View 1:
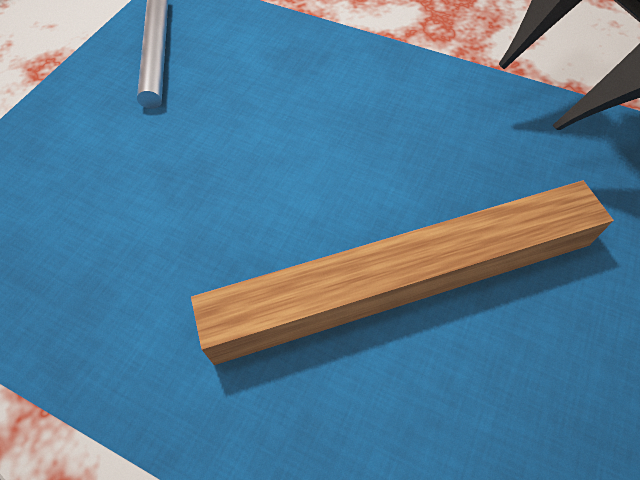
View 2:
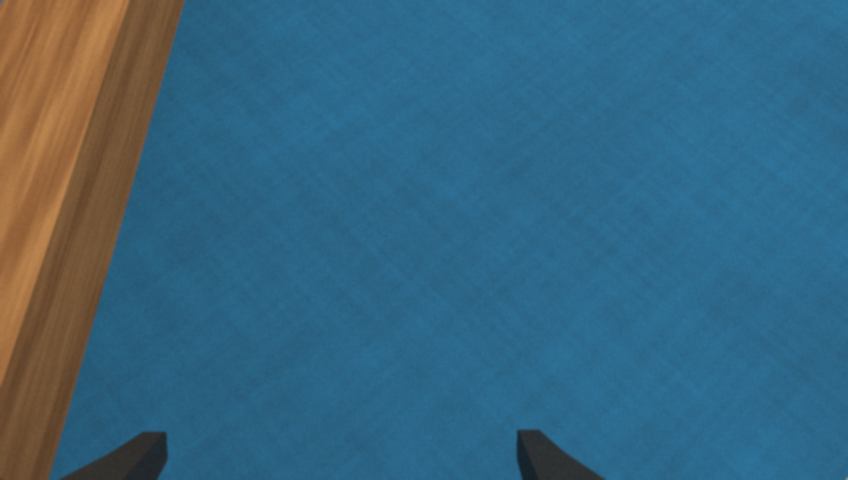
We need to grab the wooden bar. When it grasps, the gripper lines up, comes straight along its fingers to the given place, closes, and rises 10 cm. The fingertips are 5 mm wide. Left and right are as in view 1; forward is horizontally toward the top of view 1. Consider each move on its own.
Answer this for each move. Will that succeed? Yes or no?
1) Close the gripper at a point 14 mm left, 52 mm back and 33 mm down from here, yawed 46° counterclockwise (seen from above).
No
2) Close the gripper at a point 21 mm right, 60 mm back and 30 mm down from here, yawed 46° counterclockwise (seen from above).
No
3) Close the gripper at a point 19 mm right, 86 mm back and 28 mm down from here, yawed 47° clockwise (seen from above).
No
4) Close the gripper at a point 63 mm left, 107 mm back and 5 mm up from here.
No
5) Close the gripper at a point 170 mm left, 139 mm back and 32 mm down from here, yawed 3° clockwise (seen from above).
Yes
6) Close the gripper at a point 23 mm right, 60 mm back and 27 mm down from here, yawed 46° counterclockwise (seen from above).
No
